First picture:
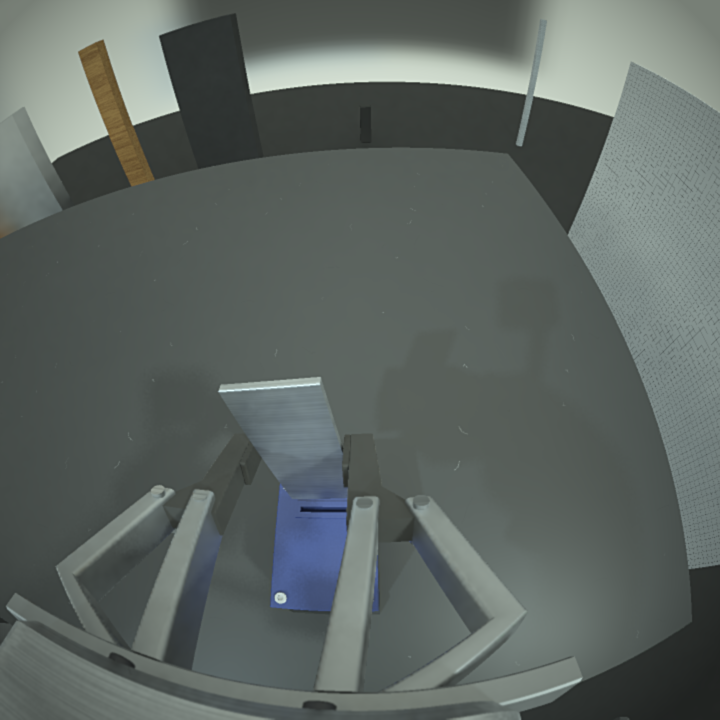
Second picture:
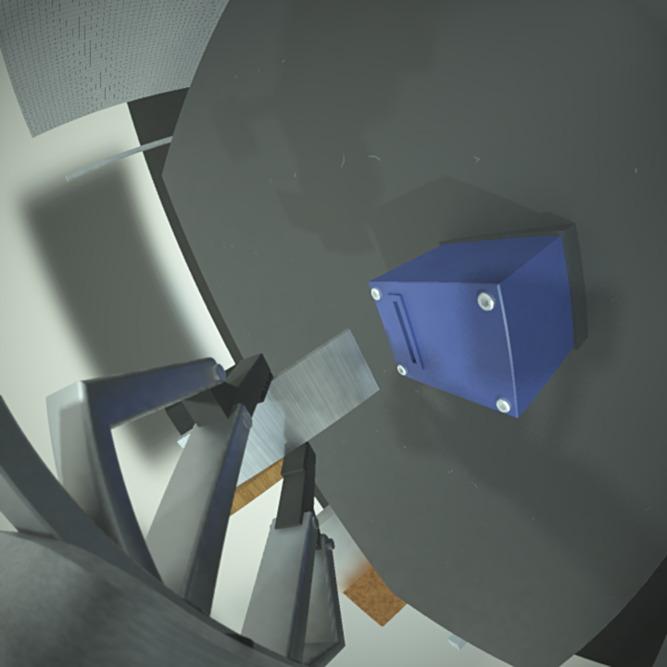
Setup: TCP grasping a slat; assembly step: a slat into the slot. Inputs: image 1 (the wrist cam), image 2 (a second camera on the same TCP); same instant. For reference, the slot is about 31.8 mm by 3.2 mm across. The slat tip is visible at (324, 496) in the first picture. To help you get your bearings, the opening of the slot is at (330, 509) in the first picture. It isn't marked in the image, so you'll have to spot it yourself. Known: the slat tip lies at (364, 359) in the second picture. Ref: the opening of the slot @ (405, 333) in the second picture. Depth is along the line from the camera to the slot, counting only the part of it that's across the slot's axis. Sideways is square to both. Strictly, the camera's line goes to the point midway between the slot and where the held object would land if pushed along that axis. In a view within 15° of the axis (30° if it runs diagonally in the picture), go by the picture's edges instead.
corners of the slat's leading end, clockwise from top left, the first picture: (292, 494), (358, 492), (358, 497), (292, 499)
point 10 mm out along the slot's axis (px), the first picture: (327, 504)
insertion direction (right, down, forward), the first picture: [0.04, 0.67, 0.74]
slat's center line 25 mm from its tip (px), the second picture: (315, 394)
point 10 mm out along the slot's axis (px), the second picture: (388, 344)
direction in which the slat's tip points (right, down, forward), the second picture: [0.81, -0.52, 0.25]
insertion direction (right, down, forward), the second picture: [0.82, -0.45, 0.35]
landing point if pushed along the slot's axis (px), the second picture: (405, 333)
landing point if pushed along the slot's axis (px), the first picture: (330, 510)

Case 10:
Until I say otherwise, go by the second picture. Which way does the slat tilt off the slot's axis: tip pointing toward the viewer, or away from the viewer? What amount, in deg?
toward, 6°

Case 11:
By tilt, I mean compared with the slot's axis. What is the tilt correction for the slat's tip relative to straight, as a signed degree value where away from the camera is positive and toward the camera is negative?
+6°

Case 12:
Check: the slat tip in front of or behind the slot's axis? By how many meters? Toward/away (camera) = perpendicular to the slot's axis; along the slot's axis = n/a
in front, 0.0002 m

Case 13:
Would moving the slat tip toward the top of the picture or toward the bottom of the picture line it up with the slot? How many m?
up, 0.0001 m
